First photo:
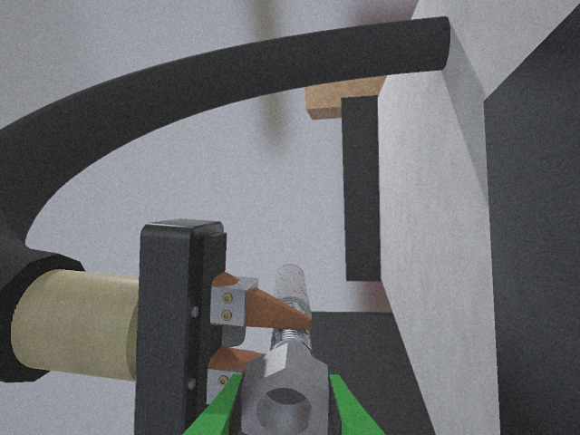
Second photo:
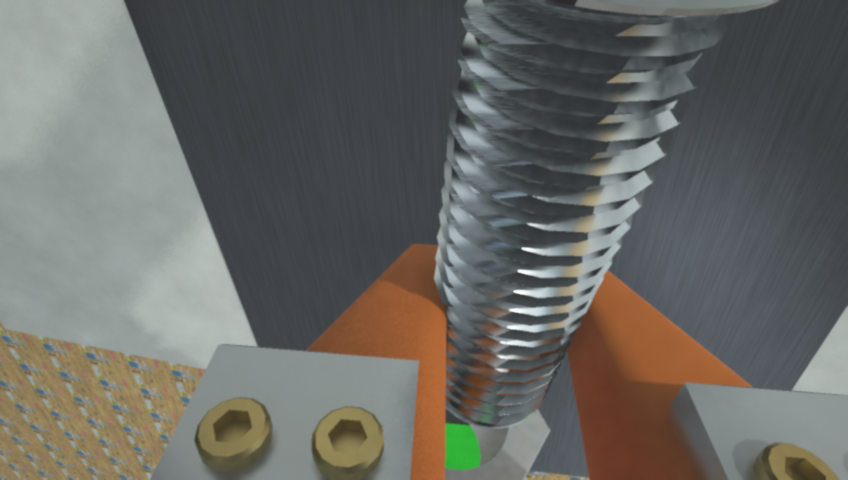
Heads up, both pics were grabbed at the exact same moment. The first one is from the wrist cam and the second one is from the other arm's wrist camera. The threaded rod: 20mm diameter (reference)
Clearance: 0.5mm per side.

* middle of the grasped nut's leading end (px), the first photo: (287, 382)
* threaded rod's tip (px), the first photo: (291, 360)
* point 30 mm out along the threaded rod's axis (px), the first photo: (291, 395)
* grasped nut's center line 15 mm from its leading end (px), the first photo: (284, 408)
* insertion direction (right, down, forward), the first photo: [0.00, -0.06, 1.00]
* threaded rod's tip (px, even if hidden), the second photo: (486, 371)
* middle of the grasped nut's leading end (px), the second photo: (452, 408)
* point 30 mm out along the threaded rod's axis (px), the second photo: (466, 443)
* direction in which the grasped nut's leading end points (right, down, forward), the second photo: [0.22, -0.71, -0.67]
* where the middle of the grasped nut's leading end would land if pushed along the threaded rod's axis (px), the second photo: (458, 377)
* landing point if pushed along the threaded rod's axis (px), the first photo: (287, 370)

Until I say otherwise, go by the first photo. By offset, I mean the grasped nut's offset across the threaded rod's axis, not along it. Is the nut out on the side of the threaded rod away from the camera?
Yes

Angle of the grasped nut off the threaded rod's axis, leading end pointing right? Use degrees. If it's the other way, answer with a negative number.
3.6

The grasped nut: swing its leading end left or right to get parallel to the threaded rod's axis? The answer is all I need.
left

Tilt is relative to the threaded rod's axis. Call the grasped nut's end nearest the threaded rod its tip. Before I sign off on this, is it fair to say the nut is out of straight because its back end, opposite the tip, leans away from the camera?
Yes

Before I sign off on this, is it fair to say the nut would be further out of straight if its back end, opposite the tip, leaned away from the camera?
Yes

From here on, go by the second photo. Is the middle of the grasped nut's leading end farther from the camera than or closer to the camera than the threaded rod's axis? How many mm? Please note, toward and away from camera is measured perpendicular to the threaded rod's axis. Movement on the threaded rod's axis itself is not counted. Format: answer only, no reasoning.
closer, 2.3 mm

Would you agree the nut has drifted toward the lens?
Yes

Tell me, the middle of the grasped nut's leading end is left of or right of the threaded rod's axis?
left

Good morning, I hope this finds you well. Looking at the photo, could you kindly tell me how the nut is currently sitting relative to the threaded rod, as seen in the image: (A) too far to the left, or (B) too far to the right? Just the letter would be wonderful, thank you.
A
